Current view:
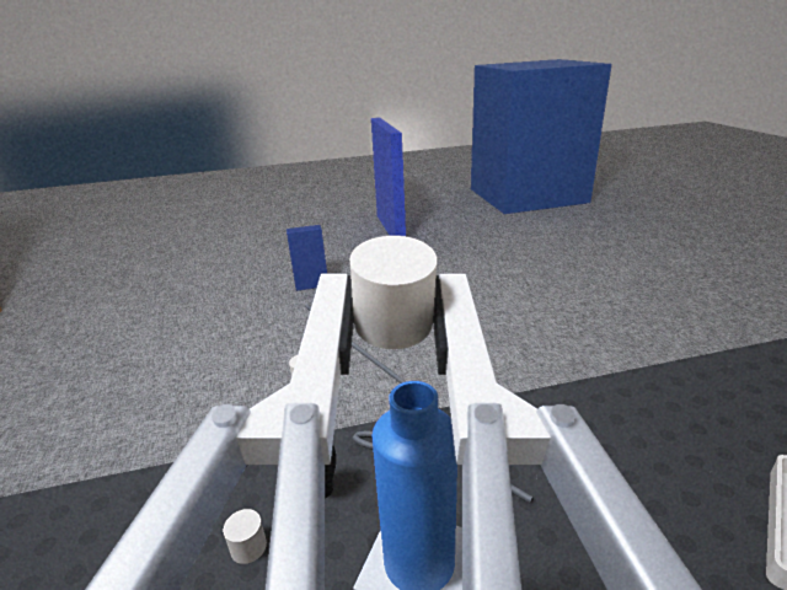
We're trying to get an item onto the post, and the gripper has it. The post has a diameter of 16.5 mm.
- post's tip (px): (413, 396)
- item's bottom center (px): (393, 322)
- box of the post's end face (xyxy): [389, 380, 438, 413]
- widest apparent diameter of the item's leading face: 78 px
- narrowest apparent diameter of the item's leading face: 52 px
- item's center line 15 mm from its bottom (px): (393, 279)
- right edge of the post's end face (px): (438, 395)
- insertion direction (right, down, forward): [0.05, 0.87, 0.48]
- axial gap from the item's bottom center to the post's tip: 35.3 mm
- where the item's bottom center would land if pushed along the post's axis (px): (398, 417)
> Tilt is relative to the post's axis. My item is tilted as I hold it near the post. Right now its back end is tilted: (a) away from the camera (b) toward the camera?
b
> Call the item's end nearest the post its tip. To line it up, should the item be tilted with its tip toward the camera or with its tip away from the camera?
Tilt it 9.3° with its tip toward the camera.
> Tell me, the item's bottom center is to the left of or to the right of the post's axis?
left
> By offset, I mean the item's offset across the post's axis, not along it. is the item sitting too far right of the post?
no
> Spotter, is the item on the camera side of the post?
Yes
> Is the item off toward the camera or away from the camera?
toward the camera
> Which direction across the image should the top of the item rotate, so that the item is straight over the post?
Left
